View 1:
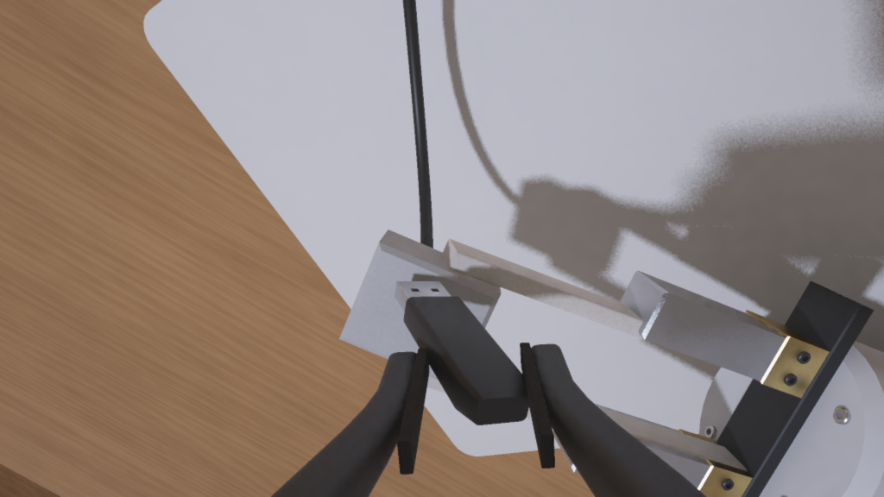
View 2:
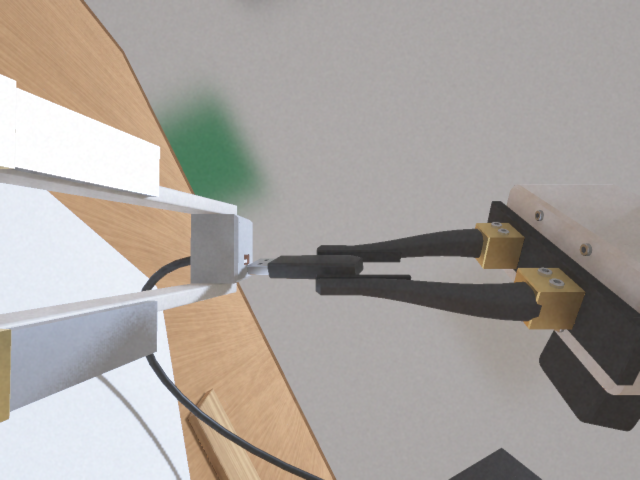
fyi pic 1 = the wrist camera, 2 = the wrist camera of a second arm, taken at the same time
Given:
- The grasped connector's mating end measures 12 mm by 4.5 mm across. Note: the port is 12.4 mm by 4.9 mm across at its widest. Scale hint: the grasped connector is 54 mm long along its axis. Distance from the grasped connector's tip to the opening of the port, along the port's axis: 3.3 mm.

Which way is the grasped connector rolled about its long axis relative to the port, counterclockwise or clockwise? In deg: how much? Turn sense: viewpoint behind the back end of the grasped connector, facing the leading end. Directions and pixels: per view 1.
16 deg counterclockwise
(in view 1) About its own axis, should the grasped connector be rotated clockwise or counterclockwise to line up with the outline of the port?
Clockwise
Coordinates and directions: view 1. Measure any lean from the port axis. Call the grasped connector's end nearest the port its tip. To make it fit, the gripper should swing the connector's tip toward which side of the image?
Right
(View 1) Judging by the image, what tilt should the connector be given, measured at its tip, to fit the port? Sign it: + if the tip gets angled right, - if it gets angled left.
24°
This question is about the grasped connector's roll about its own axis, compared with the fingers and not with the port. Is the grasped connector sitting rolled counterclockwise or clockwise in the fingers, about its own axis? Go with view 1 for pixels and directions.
Clockwise
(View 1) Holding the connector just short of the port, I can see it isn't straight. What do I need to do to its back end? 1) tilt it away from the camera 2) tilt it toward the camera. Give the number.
2
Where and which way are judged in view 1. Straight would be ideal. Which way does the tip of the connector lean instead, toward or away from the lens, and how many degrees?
Toward the lens, 4°
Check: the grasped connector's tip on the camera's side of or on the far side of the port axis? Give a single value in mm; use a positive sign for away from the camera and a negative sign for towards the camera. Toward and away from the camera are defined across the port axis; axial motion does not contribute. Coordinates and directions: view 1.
-3.6
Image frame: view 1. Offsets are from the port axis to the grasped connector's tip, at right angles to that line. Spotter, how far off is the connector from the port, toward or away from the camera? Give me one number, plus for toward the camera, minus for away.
+3.6 mm
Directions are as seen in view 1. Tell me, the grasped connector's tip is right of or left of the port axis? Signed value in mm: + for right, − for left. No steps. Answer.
-1.3
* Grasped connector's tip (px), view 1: (417, 288)
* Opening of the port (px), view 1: (419, 299)
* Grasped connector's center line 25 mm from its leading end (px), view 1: (450, 335)
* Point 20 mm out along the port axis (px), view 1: (412, 323)
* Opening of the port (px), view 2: (246, 259)
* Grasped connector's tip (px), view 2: (254, 266)
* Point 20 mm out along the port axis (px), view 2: (288, 259)
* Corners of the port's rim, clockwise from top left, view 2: (244, 254), (249, 254), (249, 264), (244, 265)
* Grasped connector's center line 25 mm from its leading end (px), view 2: (299, 266)
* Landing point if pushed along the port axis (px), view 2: (247, 266)
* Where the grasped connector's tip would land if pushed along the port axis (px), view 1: (418, 285)
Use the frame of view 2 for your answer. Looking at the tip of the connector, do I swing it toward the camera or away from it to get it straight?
Toward
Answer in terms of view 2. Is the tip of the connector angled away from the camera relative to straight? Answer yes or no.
yes
